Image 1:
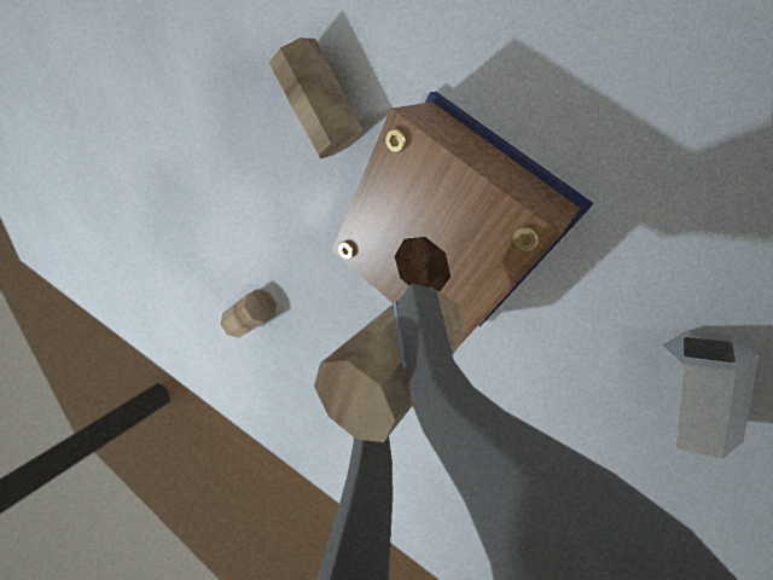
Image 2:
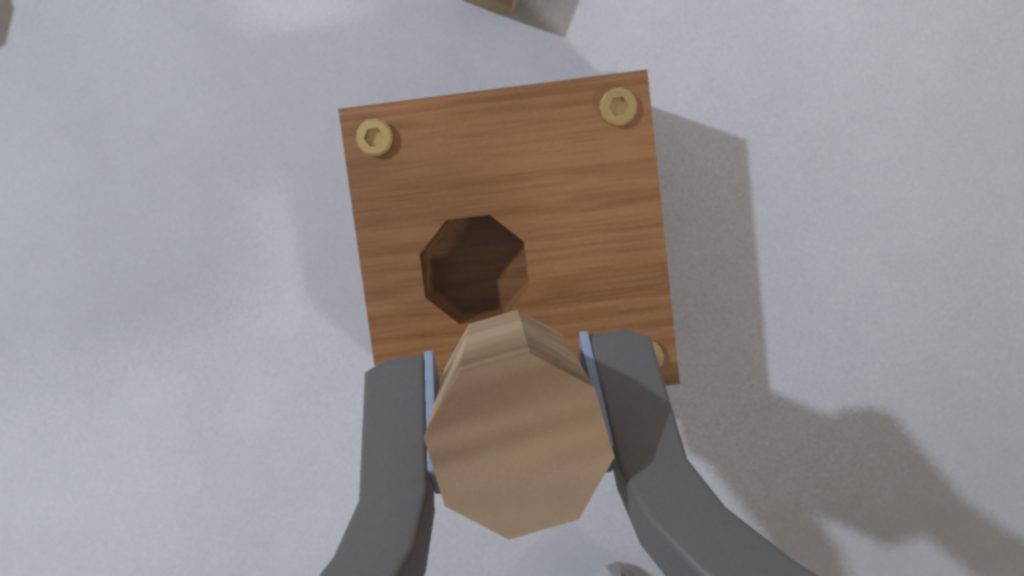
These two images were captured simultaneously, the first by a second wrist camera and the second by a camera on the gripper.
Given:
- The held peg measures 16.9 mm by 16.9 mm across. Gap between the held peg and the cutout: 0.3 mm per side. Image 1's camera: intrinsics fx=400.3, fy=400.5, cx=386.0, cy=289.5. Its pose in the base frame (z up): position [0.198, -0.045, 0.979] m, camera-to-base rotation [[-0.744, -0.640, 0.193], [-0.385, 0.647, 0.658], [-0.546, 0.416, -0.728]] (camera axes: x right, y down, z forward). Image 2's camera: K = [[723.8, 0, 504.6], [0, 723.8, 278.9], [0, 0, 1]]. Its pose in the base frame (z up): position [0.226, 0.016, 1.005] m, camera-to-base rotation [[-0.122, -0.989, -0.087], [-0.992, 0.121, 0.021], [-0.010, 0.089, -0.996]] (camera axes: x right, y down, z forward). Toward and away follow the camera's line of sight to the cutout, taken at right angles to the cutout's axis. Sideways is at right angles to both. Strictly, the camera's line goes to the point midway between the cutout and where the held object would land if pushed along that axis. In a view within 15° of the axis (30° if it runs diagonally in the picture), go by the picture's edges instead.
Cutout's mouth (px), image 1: [421, 266]
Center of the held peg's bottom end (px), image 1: [431, 321]
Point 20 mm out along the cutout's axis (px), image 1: [383, 295]
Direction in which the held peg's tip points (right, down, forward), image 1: [0.53, -0.40, 0.75]
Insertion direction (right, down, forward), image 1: [0.55, -0.42, 0.73]
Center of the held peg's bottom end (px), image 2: [510, 374]
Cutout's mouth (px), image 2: [474, 269]
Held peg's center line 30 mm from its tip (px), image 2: [518, 440]
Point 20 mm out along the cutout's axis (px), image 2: [466, 280]
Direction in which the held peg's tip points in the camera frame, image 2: [-0.02, -0.09, 1.00]
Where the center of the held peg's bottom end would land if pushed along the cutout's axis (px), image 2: [510, 347]
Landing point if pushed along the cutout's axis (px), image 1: [466, 286]
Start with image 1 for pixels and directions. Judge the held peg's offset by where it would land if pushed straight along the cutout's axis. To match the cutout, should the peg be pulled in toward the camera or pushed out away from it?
Pushed out
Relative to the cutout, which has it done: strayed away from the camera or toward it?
toward
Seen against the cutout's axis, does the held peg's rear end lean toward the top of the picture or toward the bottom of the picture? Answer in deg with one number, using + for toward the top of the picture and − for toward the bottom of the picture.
0
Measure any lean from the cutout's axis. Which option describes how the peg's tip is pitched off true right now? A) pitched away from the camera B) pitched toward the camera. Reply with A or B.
A
